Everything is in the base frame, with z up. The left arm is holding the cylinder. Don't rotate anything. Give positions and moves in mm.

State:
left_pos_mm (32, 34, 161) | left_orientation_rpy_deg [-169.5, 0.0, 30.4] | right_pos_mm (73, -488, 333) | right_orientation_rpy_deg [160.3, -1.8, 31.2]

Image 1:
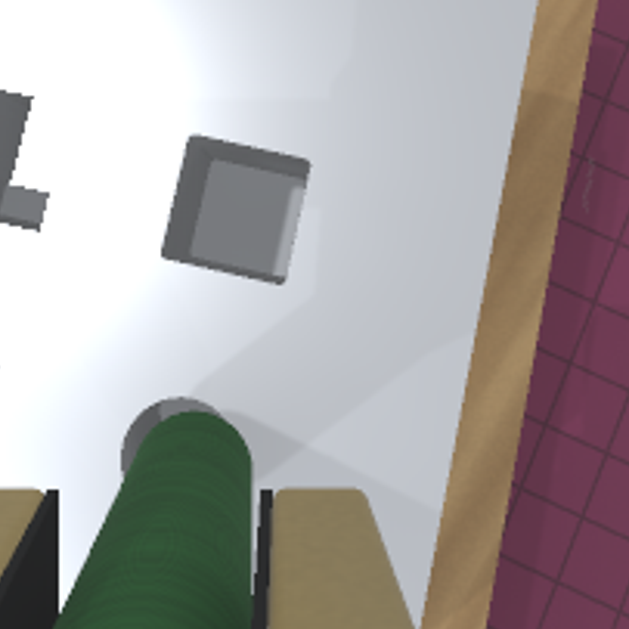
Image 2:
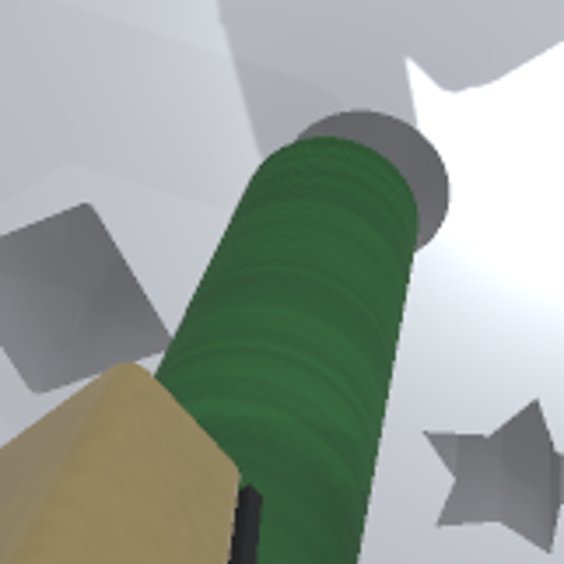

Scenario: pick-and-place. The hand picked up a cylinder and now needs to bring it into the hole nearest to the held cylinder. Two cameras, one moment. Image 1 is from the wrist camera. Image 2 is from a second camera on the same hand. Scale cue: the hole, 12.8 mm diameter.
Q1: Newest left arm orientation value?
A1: [-169.5, 0.0, 30.4]
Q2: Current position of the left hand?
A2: (32, 34, 161)
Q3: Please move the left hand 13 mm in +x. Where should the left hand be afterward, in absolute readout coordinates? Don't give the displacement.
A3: (45, 34, 161)
